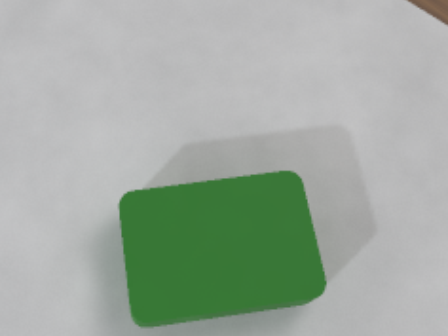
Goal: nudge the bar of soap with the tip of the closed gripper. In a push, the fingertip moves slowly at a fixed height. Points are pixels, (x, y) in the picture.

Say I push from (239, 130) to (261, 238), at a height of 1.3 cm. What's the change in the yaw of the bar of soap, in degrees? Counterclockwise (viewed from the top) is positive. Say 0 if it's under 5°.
-28
